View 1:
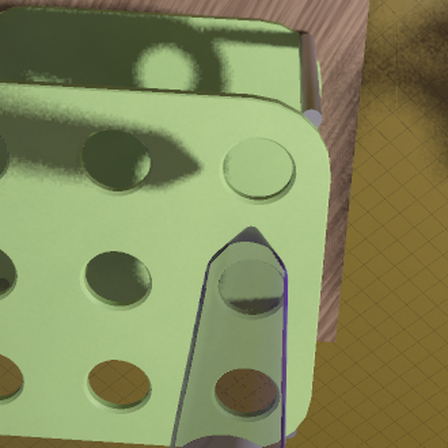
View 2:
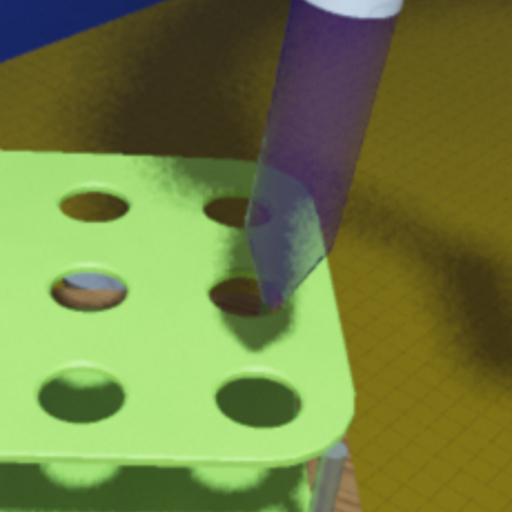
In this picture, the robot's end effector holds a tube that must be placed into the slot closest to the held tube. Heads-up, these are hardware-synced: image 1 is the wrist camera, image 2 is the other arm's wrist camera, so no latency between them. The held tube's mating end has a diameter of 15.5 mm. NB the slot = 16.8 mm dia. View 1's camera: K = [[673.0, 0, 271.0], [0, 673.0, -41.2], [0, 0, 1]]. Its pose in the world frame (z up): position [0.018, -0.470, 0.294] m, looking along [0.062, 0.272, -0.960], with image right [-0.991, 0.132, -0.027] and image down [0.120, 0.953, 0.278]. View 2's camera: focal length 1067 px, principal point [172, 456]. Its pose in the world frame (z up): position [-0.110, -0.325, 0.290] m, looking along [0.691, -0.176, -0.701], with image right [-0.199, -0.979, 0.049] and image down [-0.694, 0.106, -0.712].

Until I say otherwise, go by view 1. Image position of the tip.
[251, 234]
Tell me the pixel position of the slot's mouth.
[257, 171]
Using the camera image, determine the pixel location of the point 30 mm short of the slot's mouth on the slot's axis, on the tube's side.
[250, 261]
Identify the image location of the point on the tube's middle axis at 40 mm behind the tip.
[233, 396]
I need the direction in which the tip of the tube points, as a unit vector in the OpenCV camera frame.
[0.04, -0.19, 0.98]
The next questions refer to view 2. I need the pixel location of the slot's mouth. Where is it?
[258, 396]
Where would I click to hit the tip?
[272, 300]
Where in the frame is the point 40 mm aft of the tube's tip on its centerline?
[325, 86]
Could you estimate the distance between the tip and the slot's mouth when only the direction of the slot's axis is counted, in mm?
22 mm
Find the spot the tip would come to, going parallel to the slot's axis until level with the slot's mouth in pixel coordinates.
[259, 395]
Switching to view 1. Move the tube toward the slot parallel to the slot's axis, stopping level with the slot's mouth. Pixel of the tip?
[256, 171]
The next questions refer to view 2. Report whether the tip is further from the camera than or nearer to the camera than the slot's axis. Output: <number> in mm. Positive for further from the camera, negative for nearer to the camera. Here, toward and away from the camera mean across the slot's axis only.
0
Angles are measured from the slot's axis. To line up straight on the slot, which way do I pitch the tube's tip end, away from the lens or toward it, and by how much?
Away from the lens, 2°
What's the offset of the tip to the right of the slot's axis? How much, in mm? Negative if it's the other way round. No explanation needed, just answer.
0
